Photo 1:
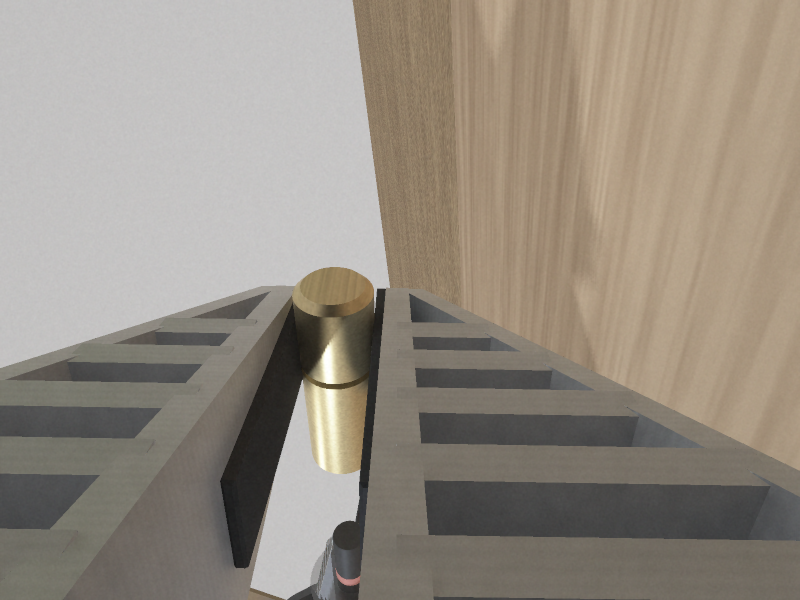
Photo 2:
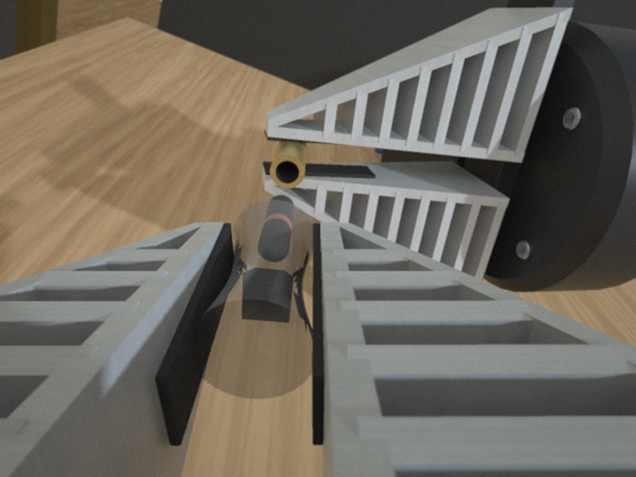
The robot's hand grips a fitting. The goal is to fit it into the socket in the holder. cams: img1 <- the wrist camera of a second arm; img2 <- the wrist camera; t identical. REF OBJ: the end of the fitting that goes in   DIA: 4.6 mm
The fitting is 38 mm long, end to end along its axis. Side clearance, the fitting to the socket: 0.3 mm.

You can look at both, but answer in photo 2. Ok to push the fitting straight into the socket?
Yes. It's lined up and straight, so slide it straight in.
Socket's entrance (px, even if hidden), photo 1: x=343, y=446
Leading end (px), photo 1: x=348, y=535
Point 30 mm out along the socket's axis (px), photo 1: x=352, y=568
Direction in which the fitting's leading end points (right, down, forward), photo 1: [0.02, -0.79, -0.61]
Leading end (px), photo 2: x=281, y=206
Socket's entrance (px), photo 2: x=287, y=172
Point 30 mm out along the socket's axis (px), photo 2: x=276, y=231
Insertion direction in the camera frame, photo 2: [-0.01, -0.45, 0.89]
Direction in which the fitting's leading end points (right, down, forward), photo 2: [0.00, -0.45, 0.89]
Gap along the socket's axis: 20.0 mm
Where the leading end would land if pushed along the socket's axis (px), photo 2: x=287, y=171
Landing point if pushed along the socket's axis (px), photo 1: x=342, y=447
